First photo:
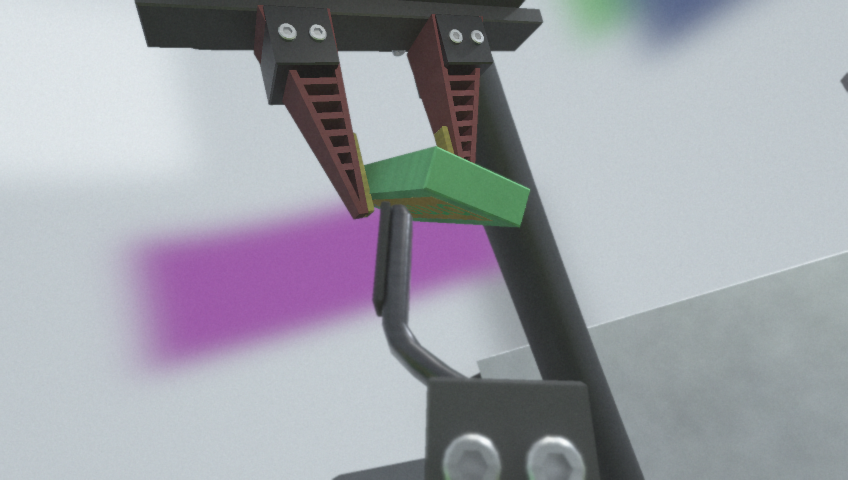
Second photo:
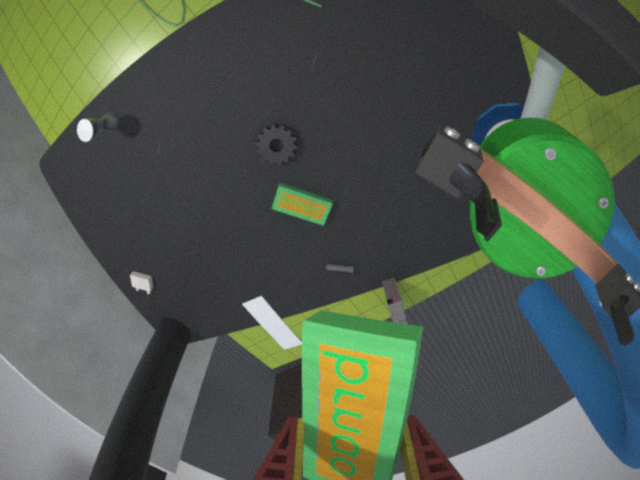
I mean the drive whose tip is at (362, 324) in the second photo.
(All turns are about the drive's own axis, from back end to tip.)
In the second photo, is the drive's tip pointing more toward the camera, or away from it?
toward
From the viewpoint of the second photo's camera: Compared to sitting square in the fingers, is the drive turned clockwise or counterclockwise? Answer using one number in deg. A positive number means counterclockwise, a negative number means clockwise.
-27
